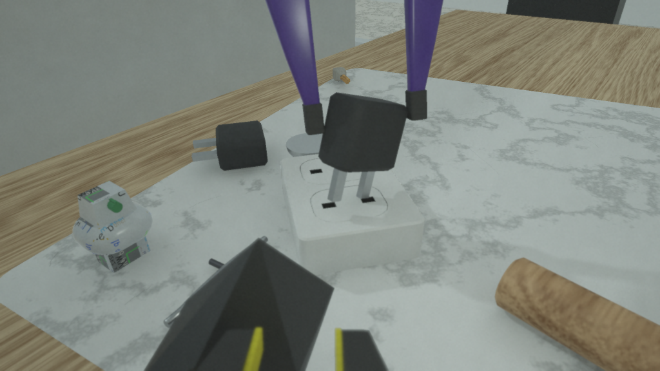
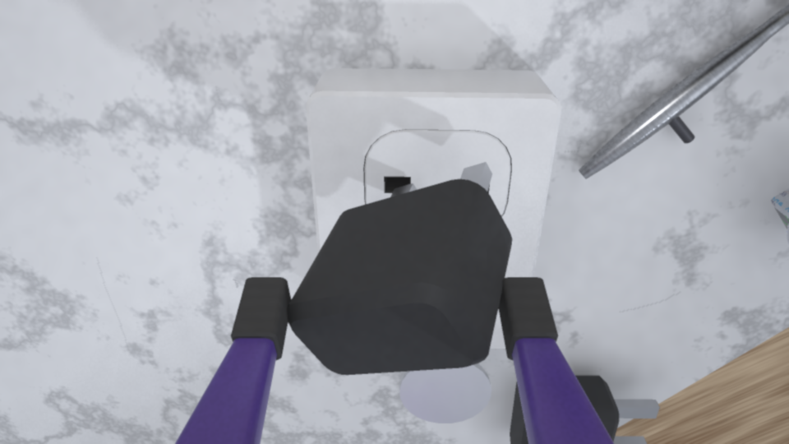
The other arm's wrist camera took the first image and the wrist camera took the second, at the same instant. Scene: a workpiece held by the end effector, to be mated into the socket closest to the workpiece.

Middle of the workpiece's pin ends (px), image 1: [348, 199]
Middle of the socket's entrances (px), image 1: [348, 202]
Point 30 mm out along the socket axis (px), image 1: [348, 154]
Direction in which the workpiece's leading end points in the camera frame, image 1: [-0.20, 0.94, 0.27]
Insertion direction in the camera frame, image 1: [0.02, 0.85, 0.53]
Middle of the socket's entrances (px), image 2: [436, 185]
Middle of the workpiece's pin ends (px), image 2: [441, 180]
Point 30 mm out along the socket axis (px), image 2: [442, 243]
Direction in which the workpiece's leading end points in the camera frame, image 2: [0.30, -0.65, 0.70]
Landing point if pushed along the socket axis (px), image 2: [440, 173]
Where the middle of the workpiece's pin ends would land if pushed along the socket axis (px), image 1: [348, 206]
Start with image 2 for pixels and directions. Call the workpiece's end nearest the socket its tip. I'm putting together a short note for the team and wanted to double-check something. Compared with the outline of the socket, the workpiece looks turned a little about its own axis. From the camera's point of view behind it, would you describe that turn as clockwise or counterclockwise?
Counterclockwise
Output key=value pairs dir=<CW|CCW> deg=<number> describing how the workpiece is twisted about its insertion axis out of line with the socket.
dir=CCW deg=29
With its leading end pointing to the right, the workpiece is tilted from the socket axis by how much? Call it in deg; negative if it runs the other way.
17
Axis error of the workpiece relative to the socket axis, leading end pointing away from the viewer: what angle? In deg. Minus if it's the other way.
-10
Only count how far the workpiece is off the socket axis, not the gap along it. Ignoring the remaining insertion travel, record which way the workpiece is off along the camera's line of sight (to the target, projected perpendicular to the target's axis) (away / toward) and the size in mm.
Toward, 3.7 mm
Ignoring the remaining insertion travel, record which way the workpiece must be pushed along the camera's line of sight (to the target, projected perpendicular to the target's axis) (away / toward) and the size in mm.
Away, 3.7 mm
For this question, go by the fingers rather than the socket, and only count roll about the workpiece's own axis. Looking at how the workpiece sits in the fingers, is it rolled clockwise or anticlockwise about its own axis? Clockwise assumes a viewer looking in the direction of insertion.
Anticlockwise
